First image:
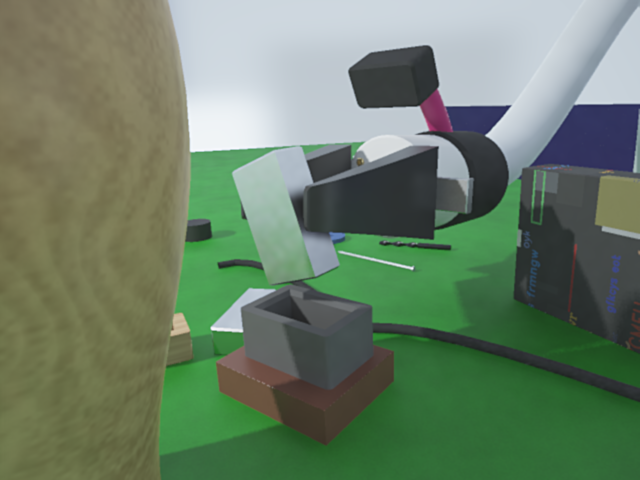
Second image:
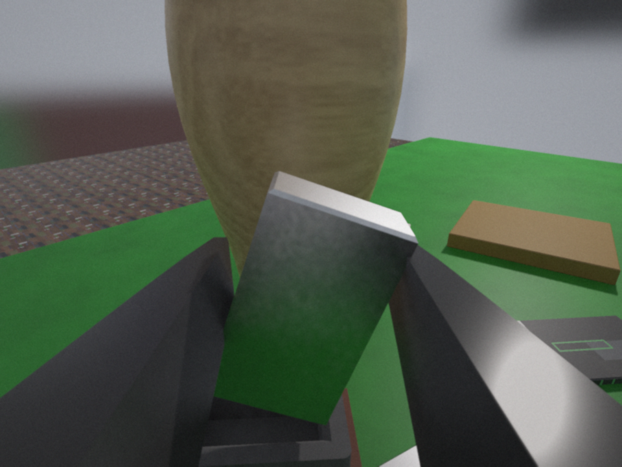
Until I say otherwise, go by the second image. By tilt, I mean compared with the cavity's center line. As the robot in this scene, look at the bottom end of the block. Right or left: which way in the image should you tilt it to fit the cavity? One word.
right
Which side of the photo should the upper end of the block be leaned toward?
The left.
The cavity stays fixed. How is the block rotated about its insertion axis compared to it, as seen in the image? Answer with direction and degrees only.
clockwise 4 degrees
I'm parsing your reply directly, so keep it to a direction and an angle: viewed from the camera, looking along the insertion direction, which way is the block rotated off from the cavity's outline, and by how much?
clockwise 4°
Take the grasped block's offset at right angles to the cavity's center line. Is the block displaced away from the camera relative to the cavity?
No
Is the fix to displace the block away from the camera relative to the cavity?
Yes
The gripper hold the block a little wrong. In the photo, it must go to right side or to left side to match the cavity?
Left side
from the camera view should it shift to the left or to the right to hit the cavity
to the left
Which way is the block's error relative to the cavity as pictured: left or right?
Right
